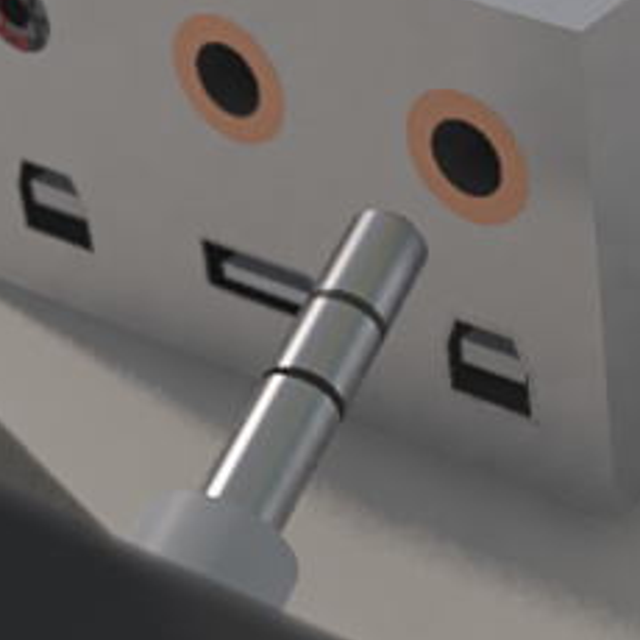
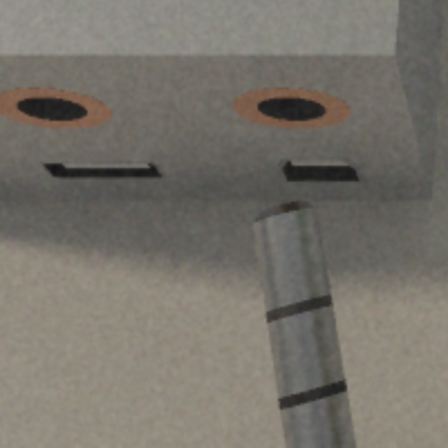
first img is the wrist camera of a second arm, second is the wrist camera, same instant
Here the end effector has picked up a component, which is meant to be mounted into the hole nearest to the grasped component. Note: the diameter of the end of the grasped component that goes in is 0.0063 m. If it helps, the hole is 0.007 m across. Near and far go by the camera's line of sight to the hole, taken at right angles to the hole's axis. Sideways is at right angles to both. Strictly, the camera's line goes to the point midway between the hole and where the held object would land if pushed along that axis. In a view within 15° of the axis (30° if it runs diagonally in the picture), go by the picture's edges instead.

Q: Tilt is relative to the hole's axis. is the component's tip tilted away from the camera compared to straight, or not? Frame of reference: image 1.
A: yes
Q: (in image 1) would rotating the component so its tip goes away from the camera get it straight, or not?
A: no
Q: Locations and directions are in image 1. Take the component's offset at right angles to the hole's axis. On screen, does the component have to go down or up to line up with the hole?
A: Up
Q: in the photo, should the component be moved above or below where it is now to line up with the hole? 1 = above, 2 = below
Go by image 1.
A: 1
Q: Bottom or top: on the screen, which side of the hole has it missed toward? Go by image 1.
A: bottom
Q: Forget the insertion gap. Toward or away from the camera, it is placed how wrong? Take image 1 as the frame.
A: Too far away from the camera
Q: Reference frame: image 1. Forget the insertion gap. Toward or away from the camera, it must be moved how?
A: Toward the camera
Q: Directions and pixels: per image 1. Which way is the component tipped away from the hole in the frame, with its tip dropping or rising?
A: rising
